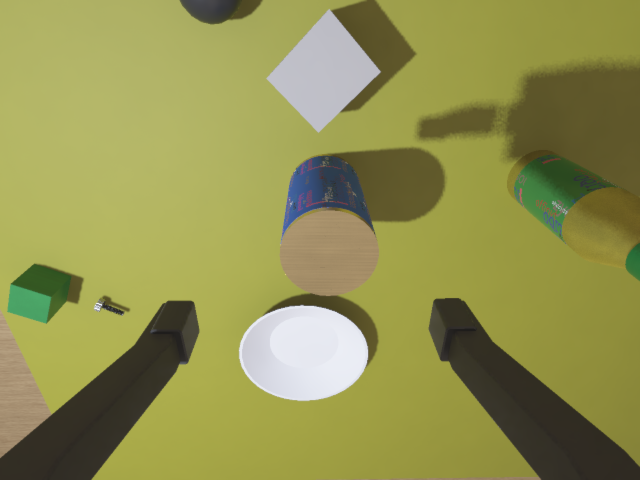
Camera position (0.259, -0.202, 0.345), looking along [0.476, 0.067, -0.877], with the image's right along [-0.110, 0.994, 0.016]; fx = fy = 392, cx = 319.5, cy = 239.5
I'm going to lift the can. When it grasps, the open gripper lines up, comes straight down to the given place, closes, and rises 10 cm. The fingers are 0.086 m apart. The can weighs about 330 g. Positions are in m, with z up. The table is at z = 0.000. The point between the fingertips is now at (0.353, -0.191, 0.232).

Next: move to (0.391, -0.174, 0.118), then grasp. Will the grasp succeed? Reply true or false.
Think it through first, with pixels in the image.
Open fingertips: (269, 252) and (397, 251)
Their height above the table: 0.118 m
Way in: clear.
The fingers overlap it by 0.004 m from their tips.
Width at the pads: 0.065 m
Once gripped, the pads press on it head-on.
Weight: about 330 g
Center of mass: (326, 216), 0.002 m horizontally from the middle of where it's gripped
The pads can hold that.
Answer: true

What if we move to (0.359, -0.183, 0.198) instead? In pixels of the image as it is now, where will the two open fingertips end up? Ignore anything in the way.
(235, 280) and (424, 279)

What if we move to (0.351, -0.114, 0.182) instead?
(383, 260) and (557, 258)

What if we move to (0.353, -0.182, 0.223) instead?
(227, 303) and (447, 302)

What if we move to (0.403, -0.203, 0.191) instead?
(198, 338) and (364, 337)

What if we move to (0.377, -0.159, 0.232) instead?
(281, 371) and (493, 368)

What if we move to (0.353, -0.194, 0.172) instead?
(223, 238) and (394, 237)

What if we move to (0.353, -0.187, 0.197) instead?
(227, 267) and (418, 266)
